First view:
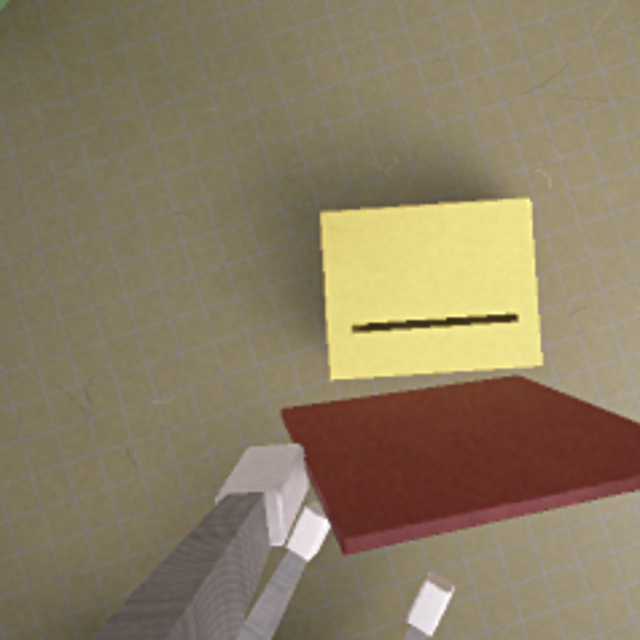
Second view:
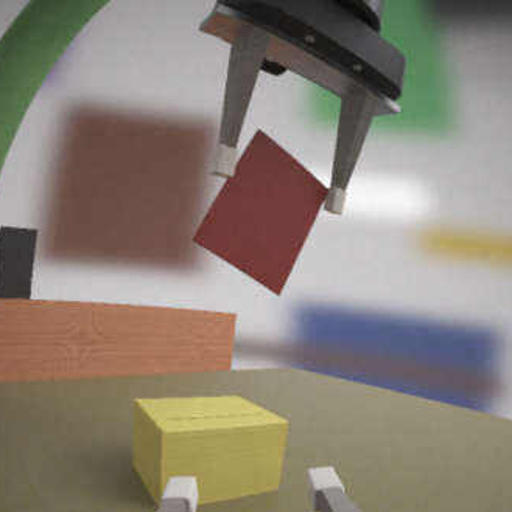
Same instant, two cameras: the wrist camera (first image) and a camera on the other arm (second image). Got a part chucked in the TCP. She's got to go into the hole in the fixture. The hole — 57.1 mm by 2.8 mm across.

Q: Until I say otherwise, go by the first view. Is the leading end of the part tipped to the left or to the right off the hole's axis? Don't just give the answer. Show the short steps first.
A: Leading end at (406, 394)
50 mm back along its center line: (486, 452)
If it were straight, that would be at (372, 455)
The difference has a component of 113.0 px to the right
At about 6.13 px/mm, that's 113.0 / 6.13 = 18.4 mm
Its rear end leans asin(18.4 / 50) = 22° that way, so its leading end points to the left
Answer: left
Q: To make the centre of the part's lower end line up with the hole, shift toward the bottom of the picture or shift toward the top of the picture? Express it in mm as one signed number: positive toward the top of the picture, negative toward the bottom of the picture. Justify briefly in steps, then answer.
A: Leading end at (406, 394), hole at (434, 323)
Gap along the axis ≈ 78.7 mm
Pushed straight in, it lands at (432, 349)
Its miss has a component of 26.8 px toward the bottom of the picture
Scale that way ≈ 2.95 px/mm
Offset = 26.8 / 2.95 = 9.1 mm
Answer: 9.1
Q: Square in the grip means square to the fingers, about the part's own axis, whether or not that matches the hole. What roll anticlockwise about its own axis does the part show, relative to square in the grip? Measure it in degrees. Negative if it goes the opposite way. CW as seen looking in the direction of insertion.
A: 0
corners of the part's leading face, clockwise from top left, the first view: (282, 408), (516, 374), (517, 383), (283, 417)
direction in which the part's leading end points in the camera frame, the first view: [-0.36, 0.04, 0.93]
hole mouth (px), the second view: (217, 416)
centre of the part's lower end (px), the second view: (238, 269)
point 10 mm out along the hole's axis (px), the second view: (219, 398)
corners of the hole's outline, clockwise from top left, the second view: (167, 417), (259, 412), (262, 414), (169, 419)
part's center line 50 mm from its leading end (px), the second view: (278, 191)
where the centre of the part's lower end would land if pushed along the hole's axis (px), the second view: (223, 421)
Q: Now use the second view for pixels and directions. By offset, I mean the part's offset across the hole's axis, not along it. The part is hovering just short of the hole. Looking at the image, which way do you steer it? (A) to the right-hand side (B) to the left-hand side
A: B
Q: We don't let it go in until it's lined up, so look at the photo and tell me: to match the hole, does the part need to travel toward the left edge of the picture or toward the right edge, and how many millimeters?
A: Toward the left edge, 3.4 mm
